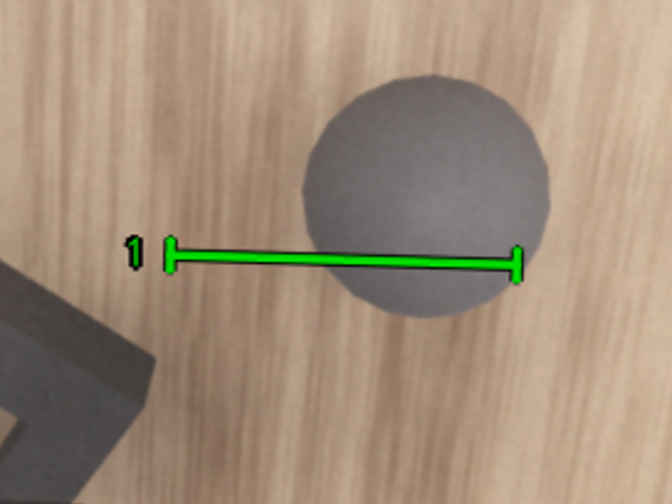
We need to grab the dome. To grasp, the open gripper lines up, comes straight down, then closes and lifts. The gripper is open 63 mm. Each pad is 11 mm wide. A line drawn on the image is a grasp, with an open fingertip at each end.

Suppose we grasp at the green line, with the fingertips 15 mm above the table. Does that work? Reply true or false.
false
